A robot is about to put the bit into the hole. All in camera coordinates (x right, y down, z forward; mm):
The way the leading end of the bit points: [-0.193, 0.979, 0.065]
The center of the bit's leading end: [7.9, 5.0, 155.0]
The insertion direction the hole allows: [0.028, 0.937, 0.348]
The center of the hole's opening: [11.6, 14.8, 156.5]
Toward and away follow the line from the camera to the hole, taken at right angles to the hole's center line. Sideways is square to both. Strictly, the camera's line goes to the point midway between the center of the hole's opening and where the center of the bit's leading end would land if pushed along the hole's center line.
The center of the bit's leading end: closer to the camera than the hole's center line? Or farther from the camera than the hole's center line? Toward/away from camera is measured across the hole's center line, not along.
farther
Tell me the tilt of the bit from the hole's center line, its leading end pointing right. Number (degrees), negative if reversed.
-12
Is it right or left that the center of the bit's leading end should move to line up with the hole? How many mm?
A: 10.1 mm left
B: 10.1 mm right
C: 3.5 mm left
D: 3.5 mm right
D
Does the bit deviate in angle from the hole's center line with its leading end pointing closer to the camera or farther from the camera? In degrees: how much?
17 degrees closer
